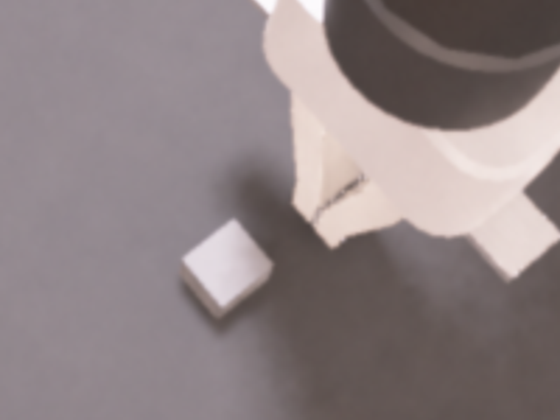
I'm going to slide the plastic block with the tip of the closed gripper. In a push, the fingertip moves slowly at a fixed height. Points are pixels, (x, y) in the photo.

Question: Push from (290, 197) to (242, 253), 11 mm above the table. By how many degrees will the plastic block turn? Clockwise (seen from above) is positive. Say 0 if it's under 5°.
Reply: 0
